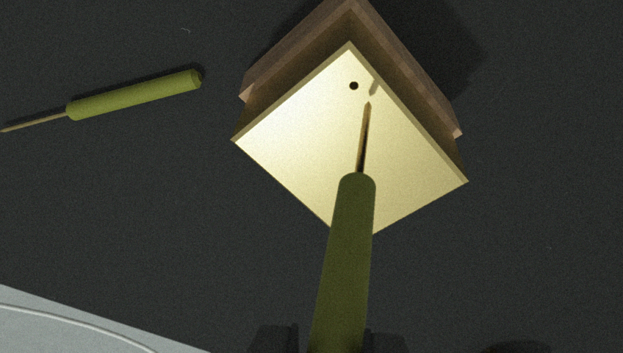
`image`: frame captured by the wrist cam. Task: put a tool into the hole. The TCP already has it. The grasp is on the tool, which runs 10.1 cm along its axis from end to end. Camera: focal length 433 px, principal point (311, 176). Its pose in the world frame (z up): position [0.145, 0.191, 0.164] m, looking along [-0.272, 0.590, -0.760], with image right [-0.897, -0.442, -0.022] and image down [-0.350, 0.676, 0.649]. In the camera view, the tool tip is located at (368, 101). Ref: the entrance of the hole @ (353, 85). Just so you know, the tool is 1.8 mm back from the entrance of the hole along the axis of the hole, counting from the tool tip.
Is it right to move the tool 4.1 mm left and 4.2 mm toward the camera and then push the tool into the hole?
Not yet. Swing the tool's back end 5 degrees right, pivoting on its tip. Then make that move, and slide it straight in.

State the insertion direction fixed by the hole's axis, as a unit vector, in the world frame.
[-0.08, 0.03, -1.00]

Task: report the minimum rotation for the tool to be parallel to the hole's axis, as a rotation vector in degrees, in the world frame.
[3, -4, 0]

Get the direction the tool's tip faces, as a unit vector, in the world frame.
[-0.15, -0.01, -0.99]

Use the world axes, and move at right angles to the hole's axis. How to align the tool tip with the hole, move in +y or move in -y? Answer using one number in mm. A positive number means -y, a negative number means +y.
1.4

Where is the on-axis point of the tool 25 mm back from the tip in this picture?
(362, 149)

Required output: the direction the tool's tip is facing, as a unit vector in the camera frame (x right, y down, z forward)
[0.17, -0.60, 0.78]

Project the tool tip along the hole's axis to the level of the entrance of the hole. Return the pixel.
(368, 98)
